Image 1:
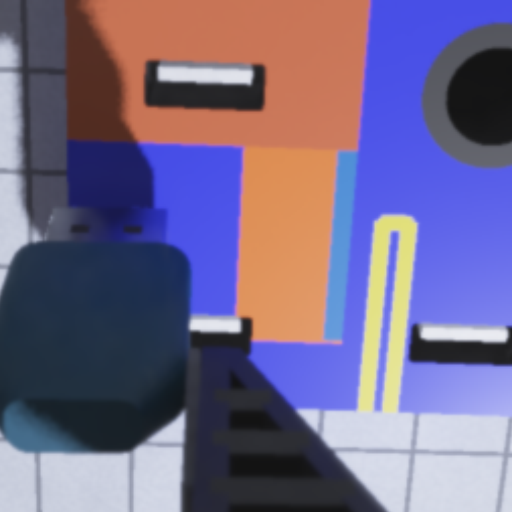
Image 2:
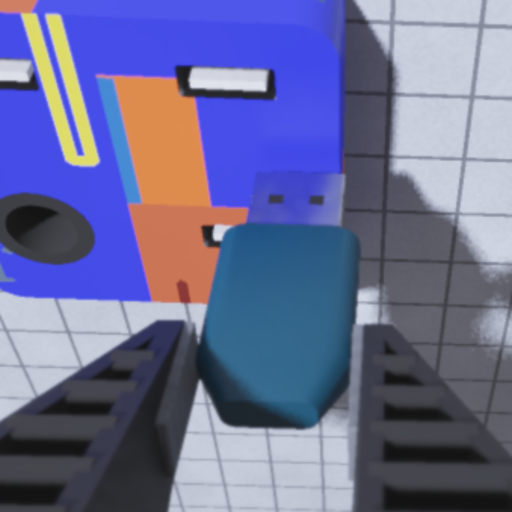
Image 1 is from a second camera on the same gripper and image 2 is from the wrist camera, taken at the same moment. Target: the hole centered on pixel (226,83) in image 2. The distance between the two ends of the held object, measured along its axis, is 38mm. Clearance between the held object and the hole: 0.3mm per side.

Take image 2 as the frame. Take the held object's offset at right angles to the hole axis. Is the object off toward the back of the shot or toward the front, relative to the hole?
Toward the back
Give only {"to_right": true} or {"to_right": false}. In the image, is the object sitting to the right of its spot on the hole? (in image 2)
{"to_right": true}
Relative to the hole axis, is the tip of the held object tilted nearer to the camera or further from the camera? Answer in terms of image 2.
further
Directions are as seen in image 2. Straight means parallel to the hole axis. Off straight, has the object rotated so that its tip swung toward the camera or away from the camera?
Away from the camera
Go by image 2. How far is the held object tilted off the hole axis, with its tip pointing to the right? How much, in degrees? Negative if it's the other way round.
+1
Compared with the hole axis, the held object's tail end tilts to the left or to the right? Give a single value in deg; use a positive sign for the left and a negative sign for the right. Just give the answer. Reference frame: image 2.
+1
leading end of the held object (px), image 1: (111, 226)
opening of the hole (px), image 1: (196, 335)
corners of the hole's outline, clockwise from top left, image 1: (141, 312), (253, 316), (251, 357), (140, 353)
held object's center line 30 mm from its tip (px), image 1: (83, 374)
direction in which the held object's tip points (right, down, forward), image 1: [-0.01, -0.43, 0.90]
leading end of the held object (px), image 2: (301, 184)
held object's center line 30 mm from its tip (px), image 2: (276, 358)
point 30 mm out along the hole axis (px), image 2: (187, 260)
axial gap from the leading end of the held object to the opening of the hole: 3 mm
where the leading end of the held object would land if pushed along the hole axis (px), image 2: (303, 167)
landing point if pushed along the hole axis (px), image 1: (114, 215)
